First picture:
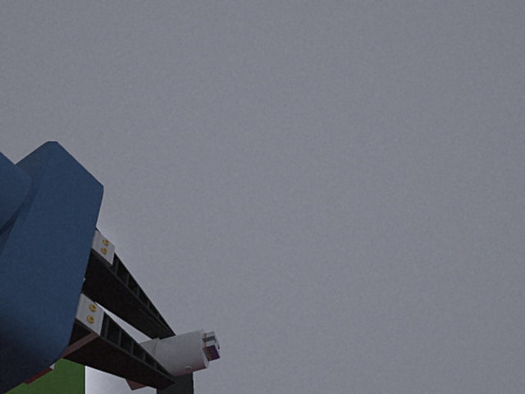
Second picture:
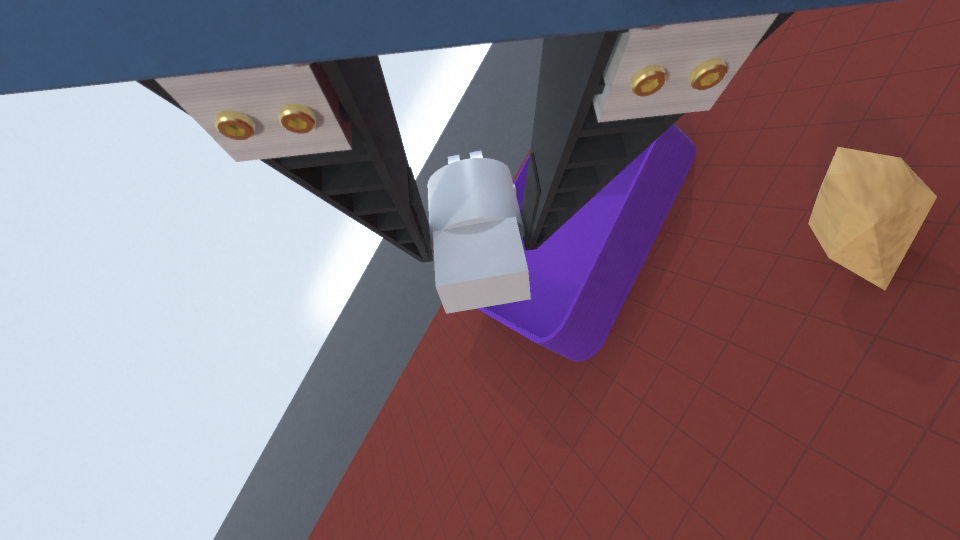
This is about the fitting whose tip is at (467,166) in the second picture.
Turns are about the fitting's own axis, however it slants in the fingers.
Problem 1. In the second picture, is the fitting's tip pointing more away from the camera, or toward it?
Away
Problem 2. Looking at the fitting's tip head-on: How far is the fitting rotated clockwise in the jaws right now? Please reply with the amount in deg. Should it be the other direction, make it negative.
5
